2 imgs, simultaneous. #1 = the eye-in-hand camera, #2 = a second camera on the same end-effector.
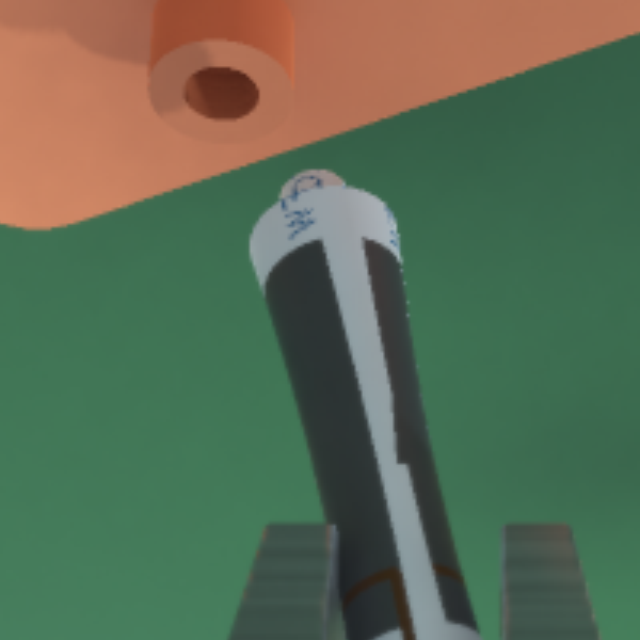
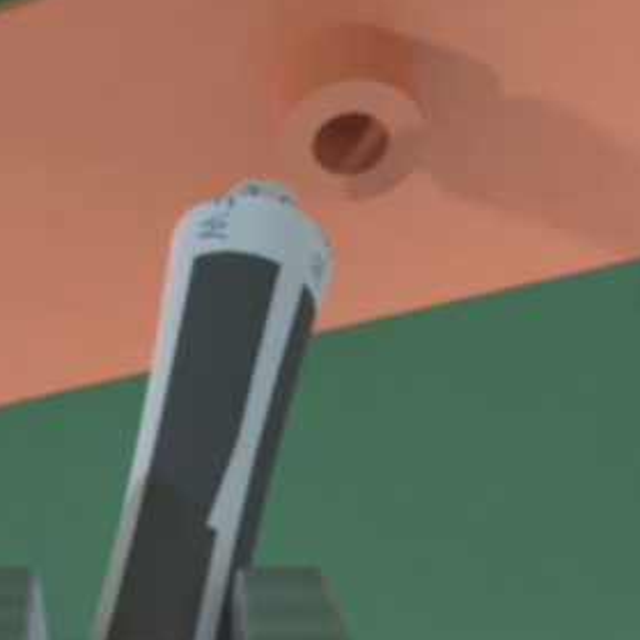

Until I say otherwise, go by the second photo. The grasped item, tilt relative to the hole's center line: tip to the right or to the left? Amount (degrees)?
Right, 10°
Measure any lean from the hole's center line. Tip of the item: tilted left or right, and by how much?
Right by 10°
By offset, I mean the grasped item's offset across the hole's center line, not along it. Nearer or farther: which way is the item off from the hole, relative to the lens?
Nearer
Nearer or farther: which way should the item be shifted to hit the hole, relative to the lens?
Farther
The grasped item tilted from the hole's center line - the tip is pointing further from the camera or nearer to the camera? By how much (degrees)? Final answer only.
Nearer, 2°
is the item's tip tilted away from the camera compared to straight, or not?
no
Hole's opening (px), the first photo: [221, 94]
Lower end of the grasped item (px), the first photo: [313, 193]
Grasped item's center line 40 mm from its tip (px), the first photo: [402, 589]
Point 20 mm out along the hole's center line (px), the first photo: [215, 277]
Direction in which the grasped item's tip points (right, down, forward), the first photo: [-0.21, -0.81, 0.54]
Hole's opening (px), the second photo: [350, 144]
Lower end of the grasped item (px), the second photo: [262, 205]
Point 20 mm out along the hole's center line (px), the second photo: [364, 314]
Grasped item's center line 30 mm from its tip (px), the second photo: [189, 526]
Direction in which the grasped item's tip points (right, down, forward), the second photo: [0.21, -0.84, 0.50]
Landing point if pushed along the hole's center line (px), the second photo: [260, 124]
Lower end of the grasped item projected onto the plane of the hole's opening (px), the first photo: [312, 104]
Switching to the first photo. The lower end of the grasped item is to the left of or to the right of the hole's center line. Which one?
Right
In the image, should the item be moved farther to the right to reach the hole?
No
